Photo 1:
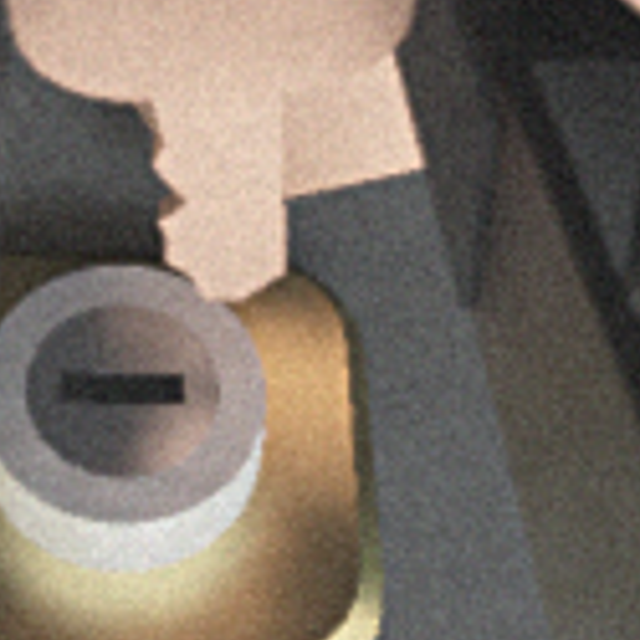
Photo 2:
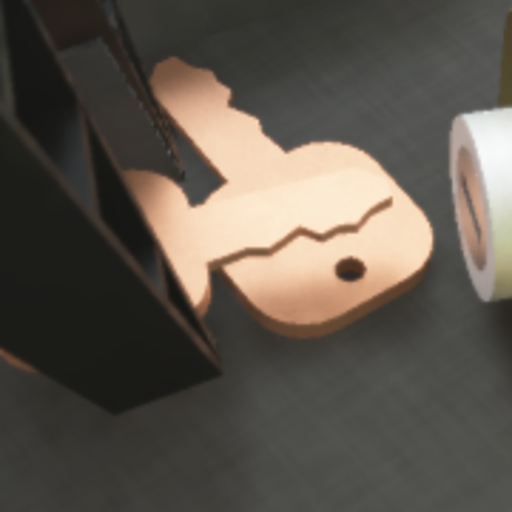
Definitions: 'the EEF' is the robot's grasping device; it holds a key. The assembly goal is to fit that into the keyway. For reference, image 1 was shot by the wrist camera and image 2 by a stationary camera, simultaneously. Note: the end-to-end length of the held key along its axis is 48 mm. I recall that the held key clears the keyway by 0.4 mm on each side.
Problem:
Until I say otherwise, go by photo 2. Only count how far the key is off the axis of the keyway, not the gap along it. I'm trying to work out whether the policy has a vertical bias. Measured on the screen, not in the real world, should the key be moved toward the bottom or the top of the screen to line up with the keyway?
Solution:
Bottom
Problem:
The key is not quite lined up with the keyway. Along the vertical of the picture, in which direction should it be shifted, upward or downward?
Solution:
Downward
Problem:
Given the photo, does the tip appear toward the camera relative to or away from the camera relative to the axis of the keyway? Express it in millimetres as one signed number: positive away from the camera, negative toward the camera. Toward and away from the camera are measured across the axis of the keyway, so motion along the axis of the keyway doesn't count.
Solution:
+7.5
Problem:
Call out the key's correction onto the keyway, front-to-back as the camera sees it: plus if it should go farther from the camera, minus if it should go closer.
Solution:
-7.5 mm
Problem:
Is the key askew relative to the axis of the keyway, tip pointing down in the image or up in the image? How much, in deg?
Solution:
Up, 5.6 deg
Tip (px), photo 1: (222, 289)
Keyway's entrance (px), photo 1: (122, 388)
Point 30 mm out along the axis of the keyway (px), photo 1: (128, 153)
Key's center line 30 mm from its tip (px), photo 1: (211, 7)
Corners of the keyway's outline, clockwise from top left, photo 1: (59, 371), (185, 374), (185, 405), (58, 402)
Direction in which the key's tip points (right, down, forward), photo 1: [0.07, 0.72, 0.69]
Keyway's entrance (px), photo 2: (471, 208)
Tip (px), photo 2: (389, 192)
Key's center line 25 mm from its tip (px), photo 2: (183, 244)
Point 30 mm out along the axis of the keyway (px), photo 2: (214, 248)
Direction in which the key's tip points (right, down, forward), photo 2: [0.95, -0.23, 0.23]
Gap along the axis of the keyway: 8.1 mm
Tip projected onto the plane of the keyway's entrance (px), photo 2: (456, 182)
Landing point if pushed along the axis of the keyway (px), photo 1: (217, 346)
